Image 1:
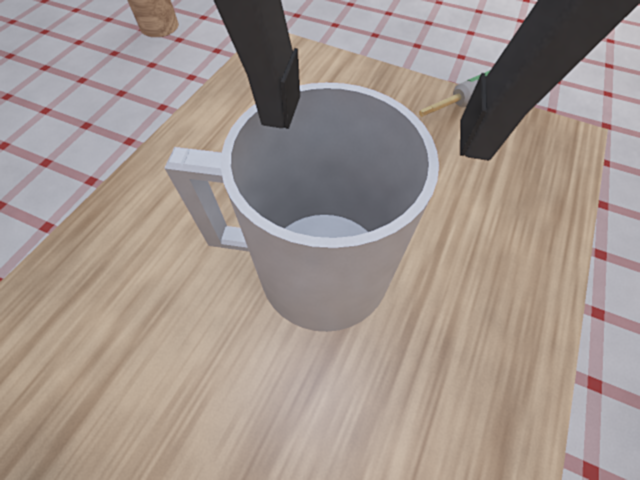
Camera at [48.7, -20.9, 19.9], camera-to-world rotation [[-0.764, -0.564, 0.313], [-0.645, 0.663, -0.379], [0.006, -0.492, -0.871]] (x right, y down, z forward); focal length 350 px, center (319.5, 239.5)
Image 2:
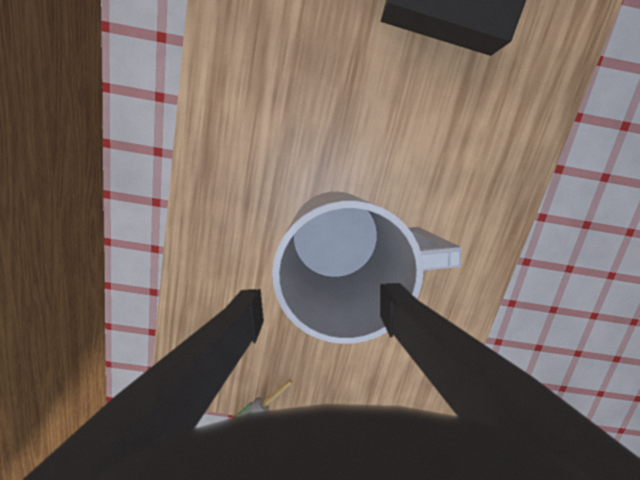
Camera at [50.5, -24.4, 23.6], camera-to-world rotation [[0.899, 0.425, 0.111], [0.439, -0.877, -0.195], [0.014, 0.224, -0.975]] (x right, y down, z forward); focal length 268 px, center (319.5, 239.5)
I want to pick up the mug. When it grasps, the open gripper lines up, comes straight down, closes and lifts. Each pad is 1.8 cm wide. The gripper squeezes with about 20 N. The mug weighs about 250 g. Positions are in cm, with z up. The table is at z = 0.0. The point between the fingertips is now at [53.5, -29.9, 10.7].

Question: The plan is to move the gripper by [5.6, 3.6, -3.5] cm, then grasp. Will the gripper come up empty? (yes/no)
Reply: no

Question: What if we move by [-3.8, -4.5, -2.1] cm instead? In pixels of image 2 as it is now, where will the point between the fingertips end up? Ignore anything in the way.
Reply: [233, 323]

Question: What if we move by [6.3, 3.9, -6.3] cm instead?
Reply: [418, 254]

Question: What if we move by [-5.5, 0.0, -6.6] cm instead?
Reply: [252, 232]

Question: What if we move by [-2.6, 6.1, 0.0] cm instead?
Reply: [328, 170]
